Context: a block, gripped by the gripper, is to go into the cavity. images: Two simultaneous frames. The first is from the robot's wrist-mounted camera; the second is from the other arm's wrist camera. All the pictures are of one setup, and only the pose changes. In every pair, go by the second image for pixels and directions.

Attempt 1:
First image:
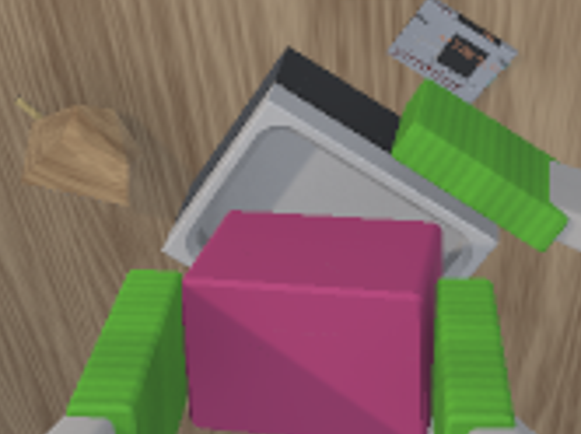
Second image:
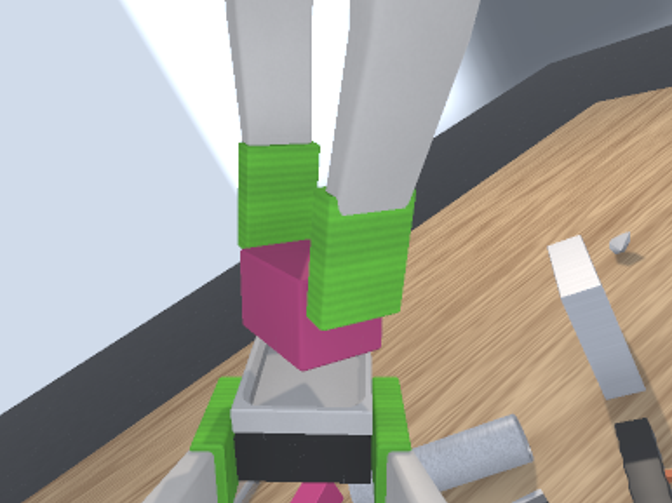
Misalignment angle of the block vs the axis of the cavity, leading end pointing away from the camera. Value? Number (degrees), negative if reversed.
-8
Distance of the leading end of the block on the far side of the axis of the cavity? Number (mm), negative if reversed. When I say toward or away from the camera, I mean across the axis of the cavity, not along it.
-2.3

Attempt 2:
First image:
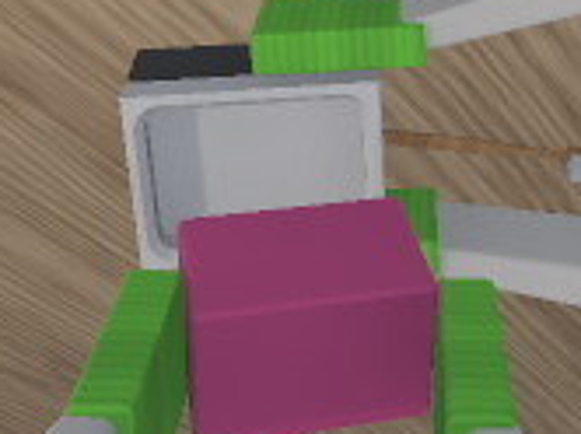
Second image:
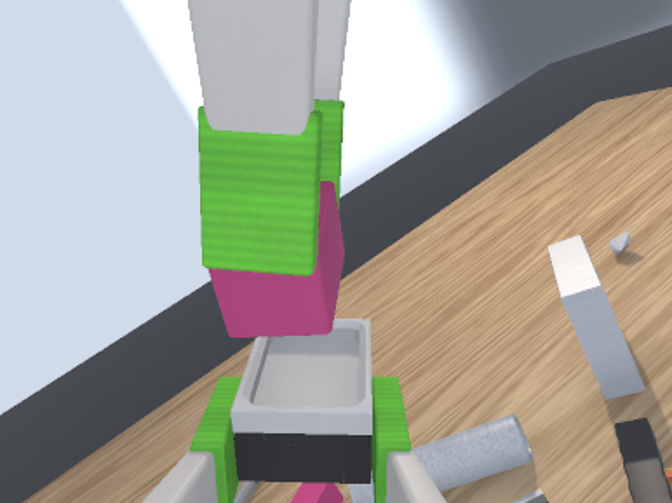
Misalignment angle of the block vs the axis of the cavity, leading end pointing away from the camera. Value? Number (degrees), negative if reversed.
9
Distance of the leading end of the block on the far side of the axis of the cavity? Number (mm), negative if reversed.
-5.0

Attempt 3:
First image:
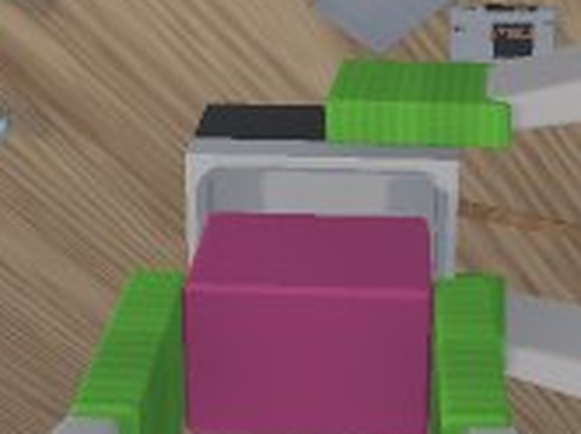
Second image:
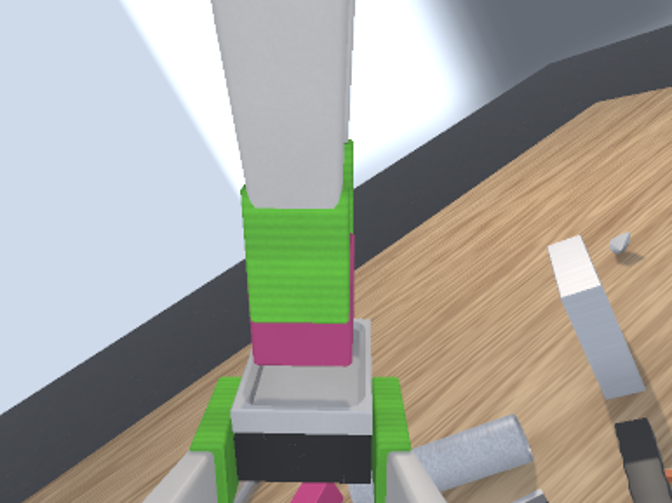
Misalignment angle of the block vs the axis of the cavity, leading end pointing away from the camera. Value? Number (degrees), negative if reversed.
0
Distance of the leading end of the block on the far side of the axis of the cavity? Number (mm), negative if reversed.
0.0

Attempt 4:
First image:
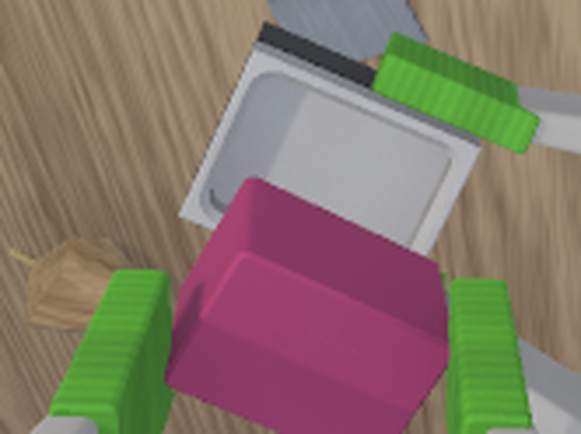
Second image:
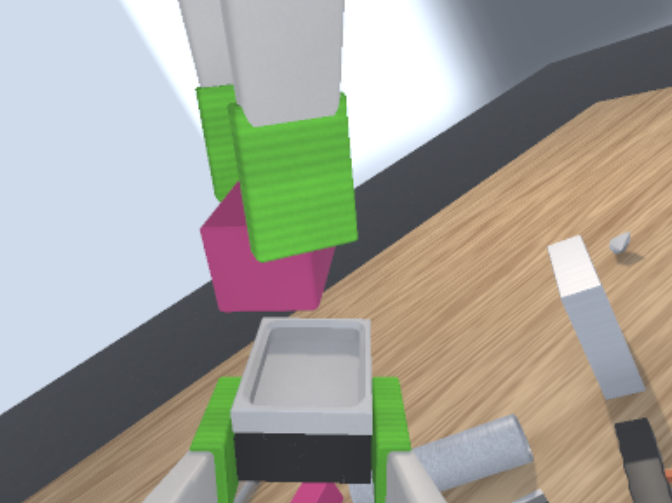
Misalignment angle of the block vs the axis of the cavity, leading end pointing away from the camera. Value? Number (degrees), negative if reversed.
4
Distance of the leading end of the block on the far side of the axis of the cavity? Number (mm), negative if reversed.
0.8

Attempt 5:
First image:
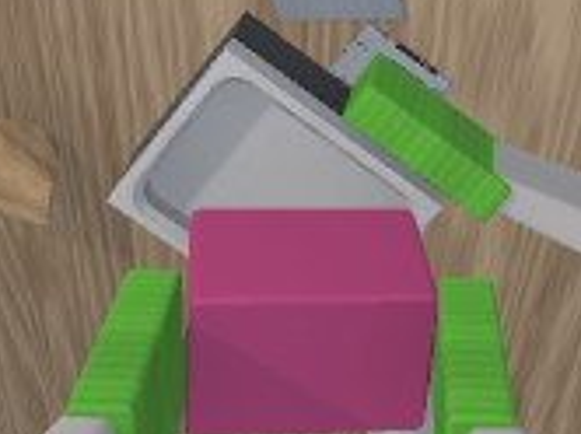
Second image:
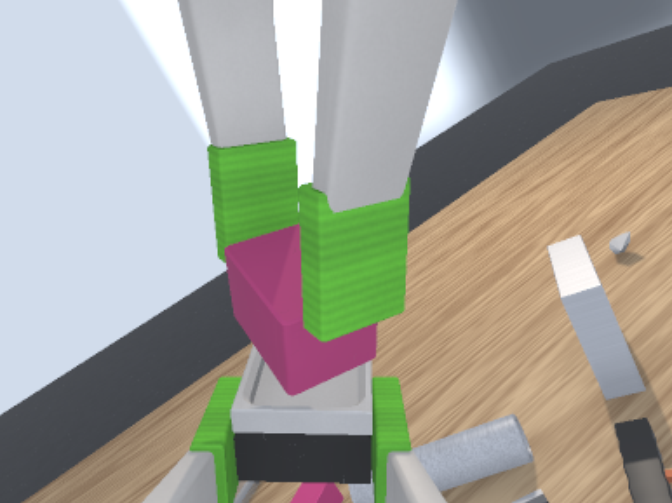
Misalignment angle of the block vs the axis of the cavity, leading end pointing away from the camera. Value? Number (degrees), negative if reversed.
11
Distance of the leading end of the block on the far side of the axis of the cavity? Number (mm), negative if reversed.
-6.9
